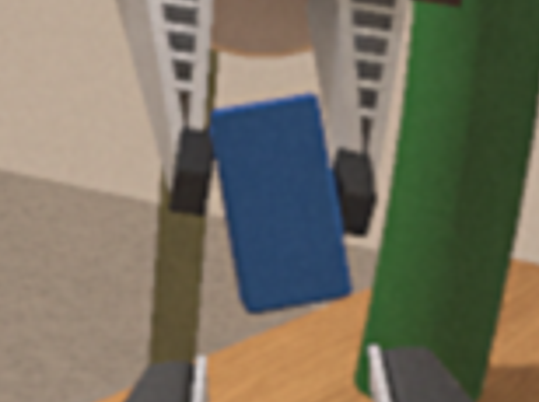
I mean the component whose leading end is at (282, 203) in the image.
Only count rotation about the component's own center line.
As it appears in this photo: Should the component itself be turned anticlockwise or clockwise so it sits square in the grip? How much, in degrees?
18° clockwise
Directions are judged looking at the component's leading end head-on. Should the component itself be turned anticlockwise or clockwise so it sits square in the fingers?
clockwise
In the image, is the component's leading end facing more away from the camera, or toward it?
toward
